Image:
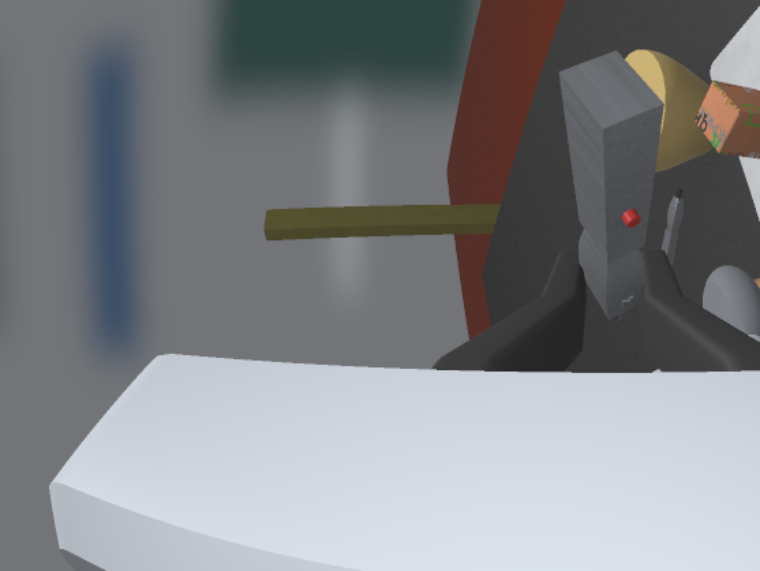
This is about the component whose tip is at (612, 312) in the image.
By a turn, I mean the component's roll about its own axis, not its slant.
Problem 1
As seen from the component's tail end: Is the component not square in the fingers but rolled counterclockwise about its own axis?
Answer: yes
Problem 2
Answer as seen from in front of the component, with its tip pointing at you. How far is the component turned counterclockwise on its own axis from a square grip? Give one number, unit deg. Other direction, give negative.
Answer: -29.7
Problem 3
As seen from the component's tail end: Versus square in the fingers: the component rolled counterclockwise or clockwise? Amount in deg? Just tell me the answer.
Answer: counterclockwise, 29.7°
